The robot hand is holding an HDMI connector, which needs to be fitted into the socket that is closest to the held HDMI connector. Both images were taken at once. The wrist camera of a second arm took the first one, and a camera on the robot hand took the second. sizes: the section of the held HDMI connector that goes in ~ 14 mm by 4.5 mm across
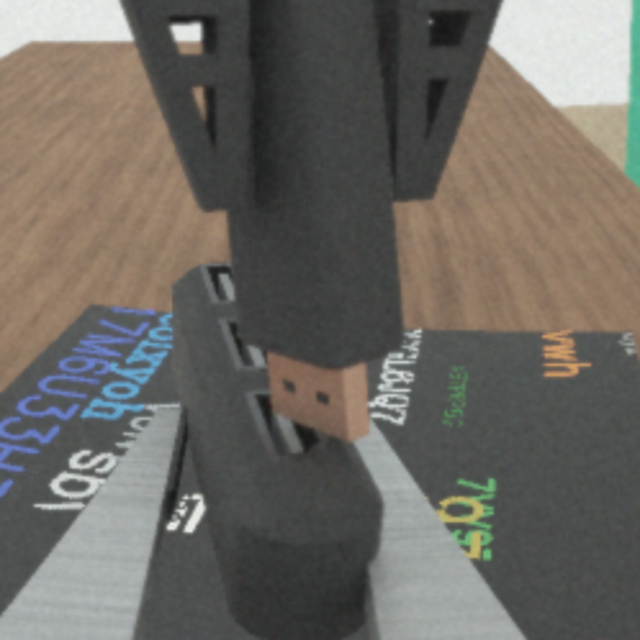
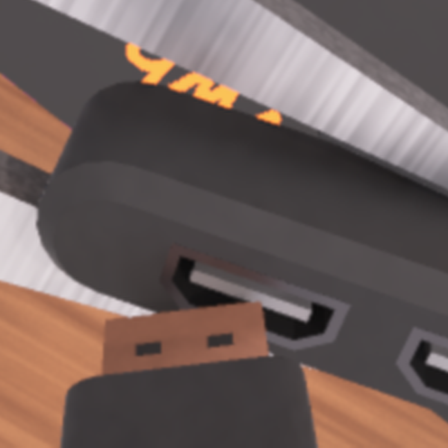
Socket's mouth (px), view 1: (287, 422)
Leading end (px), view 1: (325, 422)
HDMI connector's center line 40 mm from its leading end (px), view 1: (291, 61)
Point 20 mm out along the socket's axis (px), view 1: (293, 260)
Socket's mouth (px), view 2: (249, 302)
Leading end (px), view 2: (186, 328)
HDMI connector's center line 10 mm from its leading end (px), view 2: (189, 420)
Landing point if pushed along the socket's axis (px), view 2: (189, 309)
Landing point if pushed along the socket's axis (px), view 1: (324, 439)
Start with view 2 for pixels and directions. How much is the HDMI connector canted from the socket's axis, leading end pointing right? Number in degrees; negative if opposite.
-10.5
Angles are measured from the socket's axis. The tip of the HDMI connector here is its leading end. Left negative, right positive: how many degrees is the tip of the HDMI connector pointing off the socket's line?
-10.5°
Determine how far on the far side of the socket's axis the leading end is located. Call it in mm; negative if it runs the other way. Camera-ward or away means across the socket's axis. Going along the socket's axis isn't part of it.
2.4
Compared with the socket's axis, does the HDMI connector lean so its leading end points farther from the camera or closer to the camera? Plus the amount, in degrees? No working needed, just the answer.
Farther, 3.5°
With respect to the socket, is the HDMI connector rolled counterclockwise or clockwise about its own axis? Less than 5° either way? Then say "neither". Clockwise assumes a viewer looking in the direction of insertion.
Counterclockwise
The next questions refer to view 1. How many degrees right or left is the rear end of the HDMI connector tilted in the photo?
7.2° left.
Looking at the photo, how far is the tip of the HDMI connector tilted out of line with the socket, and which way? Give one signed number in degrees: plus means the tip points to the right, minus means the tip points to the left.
7.2°
